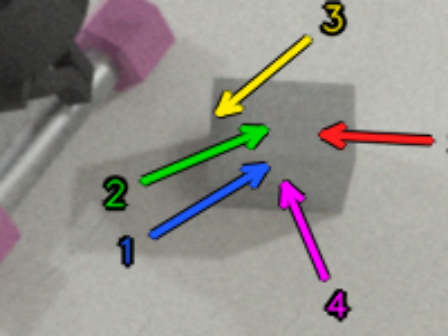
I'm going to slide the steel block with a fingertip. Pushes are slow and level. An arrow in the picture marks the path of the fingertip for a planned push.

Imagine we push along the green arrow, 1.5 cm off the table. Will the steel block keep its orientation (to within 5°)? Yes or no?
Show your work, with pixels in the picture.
The push goes from (144, 181) to (263, 130).
In the picture, it goes mostly right.
The center of mass is at (278, 146). Projected to the push's height, it's at (276, 160).
The push's line passes above the center of mass.
Pushing right, above the center of mass, turns it clockwise.
Answer: No
